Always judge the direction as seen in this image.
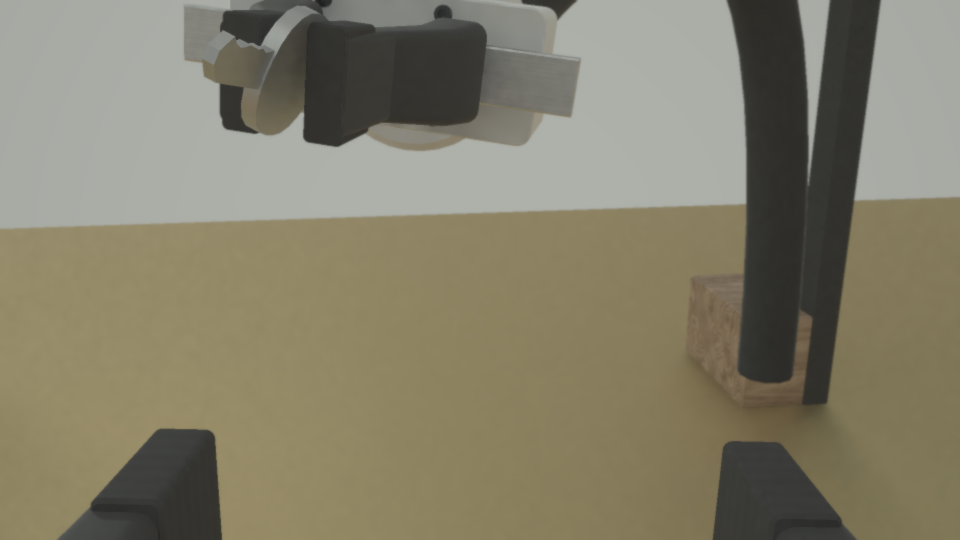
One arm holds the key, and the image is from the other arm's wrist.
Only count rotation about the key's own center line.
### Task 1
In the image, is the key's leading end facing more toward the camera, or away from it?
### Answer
toward
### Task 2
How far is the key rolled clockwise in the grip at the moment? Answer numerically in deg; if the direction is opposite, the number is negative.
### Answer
19
